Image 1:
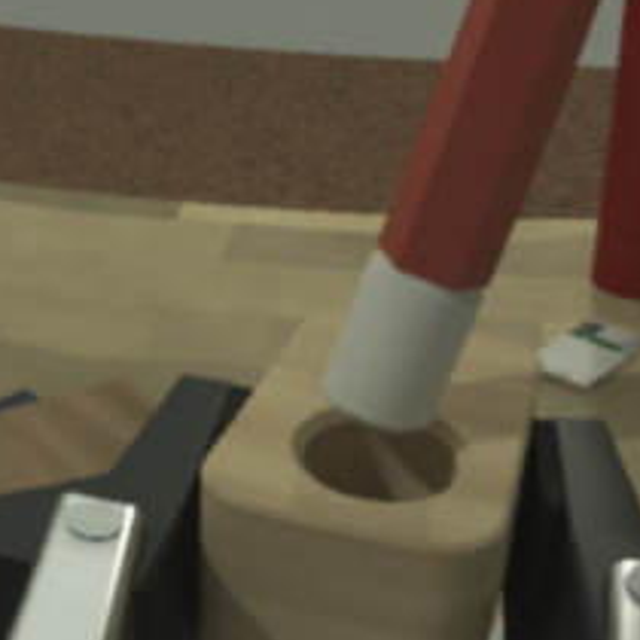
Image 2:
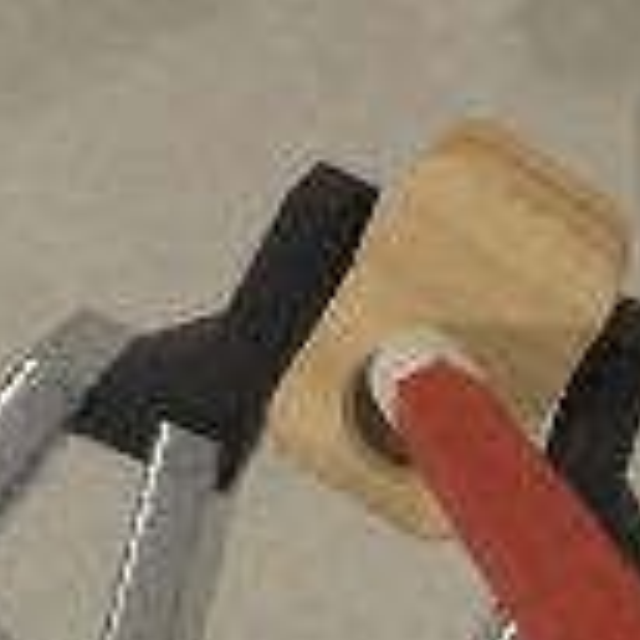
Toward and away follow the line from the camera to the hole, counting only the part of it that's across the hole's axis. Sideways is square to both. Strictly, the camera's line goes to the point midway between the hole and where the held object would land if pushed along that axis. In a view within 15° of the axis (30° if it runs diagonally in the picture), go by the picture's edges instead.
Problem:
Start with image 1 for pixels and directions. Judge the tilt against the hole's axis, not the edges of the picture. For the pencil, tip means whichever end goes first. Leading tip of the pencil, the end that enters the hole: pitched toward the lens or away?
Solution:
Toward the lens
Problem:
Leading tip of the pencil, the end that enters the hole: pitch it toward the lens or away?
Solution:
Away
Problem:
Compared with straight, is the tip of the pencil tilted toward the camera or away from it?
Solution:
The tip is tilted 6.3° toward the camera.
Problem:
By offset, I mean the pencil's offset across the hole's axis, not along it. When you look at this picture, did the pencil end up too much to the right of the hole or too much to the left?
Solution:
left
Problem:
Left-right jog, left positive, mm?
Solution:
-1.1 mm
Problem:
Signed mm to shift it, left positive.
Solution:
-1.1 mm
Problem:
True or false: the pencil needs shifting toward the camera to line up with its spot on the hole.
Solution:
True
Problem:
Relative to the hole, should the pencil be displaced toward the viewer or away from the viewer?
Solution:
Toward the viewer
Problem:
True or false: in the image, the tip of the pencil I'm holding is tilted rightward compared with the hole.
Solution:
False
